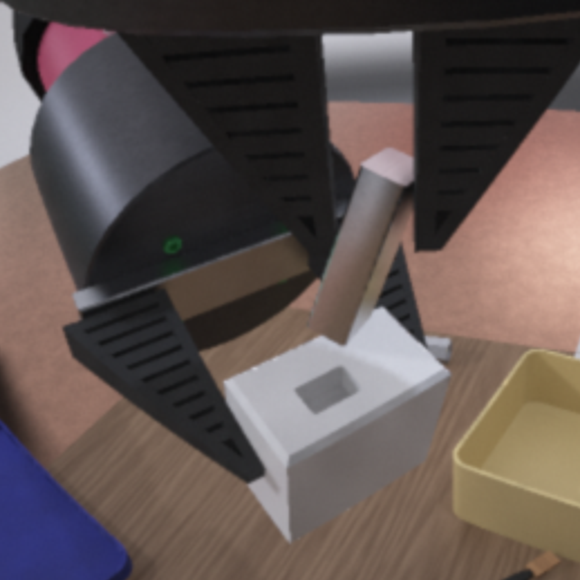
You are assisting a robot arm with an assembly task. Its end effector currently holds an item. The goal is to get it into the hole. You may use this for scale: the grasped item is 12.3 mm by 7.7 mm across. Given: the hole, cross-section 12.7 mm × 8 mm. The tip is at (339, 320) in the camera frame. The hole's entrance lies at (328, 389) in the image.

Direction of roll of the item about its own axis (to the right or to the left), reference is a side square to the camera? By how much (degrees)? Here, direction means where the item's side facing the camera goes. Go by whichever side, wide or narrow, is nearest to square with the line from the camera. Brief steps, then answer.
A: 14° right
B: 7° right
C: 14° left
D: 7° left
Across its tip, its midline runs from (321, 310) to (358, 330)
Square to the camera, that would run from (319, 313) to (360, 328)
So it's rolled about 14° to the left
So: C
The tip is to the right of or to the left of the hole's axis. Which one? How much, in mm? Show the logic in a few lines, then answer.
Tip at (339, 320), hole at (328, 389)
Gap along the axis ≈ 25.4 mm
Pushed straight in, it lands at (333, 404)
Its miss has a component of 5.9 px to the right
Scale that way ≈ 4.81 px/mm
Offset = 5.9 / 4.81 = 1.2 mm
So: 1.2 mm right
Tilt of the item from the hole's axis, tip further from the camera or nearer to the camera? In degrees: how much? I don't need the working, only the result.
9° nearer
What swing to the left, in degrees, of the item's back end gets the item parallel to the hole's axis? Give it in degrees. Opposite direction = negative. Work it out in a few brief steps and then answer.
Tip at (339, 320)
30 mm back along its center line: (394, 171)
If it were straight, that would be at (351, 179)
The difference has a component of 43.6 px to the right
At about 6.64 px/mm, that's 43.6 / 6.64 = 6.6 mm
Its back end leans asin(6.6 / 30) = 13° that way, so its tip points to the left
So: +13
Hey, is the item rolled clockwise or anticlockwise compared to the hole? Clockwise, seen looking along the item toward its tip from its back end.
Anticlockwise
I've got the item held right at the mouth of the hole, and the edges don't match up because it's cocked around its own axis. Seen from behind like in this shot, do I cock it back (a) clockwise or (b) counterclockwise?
a
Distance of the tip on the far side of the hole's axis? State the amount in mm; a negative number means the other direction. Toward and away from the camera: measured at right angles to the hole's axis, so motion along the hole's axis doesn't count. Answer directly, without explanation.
-3.8
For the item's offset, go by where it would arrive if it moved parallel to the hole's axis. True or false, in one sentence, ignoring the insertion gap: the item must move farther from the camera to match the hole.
True, it must move farther from the camera.
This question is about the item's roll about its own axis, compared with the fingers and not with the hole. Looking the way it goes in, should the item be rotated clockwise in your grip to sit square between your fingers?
No
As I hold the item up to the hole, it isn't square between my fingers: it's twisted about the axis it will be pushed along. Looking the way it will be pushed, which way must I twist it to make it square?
Counterclockwise
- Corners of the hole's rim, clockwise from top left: (292, 389), (341, 364), (364, 388), (314, 415)
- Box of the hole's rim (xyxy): [292, 364, 364, 415]
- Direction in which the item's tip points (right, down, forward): [-0.30, 0.85, 0.44]
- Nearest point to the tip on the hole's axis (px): (334, 304)
